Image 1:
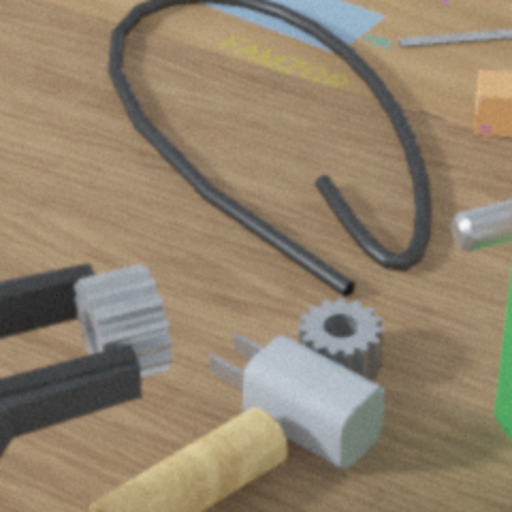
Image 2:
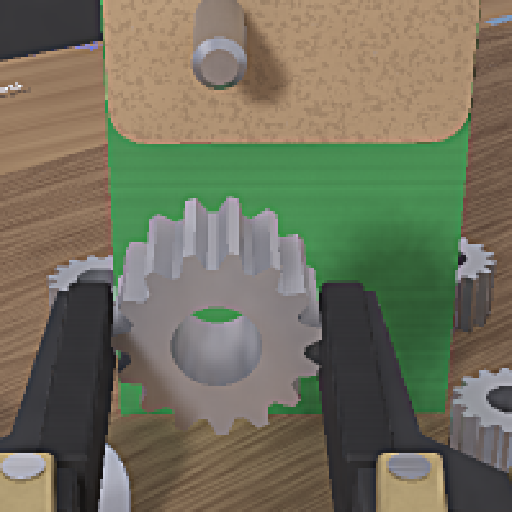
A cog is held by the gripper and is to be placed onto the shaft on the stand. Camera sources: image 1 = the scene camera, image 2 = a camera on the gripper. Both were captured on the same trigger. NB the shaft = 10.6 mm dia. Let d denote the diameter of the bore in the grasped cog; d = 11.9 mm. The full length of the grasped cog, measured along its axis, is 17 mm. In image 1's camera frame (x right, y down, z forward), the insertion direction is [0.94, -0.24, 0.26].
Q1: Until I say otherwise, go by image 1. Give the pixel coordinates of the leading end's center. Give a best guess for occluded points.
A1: [154, 317]
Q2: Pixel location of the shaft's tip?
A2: [457, 234]
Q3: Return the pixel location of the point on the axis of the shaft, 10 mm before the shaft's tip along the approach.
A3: [423, 243]
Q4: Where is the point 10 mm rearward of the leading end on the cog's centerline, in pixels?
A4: [116, 327]
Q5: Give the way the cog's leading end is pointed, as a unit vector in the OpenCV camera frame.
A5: [0.94, -0.23, 0.26]
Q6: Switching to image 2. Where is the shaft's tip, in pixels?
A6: [219, 67]
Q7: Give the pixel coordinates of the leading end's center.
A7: [217, 285]
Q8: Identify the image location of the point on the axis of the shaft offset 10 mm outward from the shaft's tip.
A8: [219, 85]
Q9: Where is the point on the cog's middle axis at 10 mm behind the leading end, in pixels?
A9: [217, 321]
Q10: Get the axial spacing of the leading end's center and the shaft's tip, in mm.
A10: 84.5
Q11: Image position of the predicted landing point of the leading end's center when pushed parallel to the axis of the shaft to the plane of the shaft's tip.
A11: [217, 76]
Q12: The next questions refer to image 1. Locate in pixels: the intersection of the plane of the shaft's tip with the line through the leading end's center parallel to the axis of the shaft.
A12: [456, 238]
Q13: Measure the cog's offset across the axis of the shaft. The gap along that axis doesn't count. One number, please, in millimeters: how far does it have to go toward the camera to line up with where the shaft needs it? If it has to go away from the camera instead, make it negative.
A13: +1.4 mm
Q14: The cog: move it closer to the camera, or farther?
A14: Closer
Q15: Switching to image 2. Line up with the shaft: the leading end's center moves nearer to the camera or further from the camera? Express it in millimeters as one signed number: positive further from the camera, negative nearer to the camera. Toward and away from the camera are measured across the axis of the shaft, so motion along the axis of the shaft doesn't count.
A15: -1.8
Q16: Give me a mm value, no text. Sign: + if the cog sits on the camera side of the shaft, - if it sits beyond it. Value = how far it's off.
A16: -1.8
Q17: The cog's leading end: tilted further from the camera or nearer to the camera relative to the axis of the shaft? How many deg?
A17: 0 degrees
